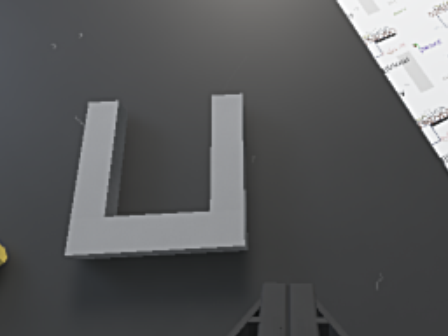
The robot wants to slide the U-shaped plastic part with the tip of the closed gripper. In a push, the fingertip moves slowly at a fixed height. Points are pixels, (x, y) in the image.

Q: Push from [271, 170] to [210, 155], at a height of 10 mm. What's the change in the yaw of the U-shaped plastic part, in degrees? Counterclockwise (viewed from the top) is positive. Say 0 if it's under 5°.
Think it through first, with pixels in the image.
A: In the image, it goes mostly left.
The center of mass is at [163, 187].
The push's line passes above the center of mass.
Pushing left, above the center of mass, turns it counterclockwise.
Answer: 7
